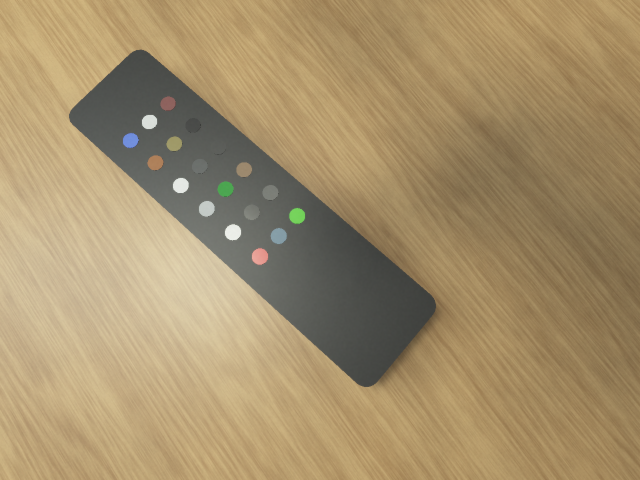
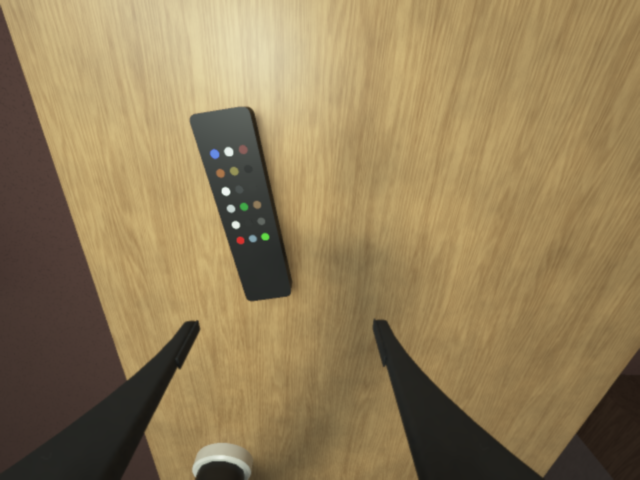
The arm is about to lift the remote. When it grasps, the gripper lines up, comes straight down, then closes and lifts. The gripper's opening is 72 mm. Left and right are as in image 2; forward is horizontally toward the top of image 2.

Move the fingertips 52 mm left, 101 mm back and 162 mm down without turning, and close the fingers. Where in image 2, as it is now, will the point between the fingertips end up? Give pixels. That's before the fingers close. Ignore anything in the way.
(256, 292)

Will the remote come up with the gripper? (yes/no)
no

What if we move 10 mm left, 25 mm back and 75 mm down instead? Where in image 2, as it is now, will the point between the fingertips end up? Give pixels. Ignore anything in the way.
(283, 276)

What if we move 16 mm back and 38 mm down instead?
(293, 298)

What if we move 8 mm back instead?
(288, 338)

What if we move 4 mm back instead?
(287, 332)

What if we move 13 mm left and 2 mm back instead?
(255, 328)

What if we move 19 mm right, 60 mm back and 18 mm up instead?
(332, 454)

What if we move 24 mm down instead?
(291, 289)

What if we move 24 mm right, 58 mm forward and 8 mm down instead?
(348, 181)
